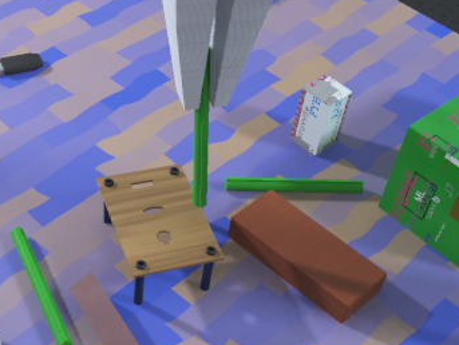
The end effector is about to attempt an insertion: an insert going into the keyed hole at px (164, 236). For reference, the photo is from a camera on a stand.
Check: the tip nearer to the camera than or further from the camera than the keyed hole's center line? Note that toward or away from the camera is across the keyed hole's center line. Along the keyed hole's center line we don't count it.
further

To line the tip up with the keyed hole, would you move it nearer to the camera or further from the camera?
nearer

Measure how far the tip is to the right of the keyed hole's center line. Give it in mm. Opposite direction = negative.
16.1

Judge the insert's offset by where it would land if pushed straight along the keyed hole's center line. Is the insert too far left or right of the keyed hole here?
right

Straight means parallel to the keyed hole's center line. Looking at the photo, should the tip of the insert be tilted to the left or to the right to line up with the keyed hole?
To the left.

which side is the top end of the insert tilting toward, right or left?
left

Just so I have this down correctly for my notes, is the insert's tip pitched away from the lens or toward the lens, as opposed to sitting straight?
Toward
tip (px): x=199, y=204
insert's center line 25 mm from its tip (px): x=200, y=159
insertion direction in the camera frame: [-0.06, 0.60, 0.80]
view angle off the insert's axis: 65.3 degrees
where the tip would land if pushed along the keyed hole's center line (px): x=198, y=211
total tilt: 21.3 degrees
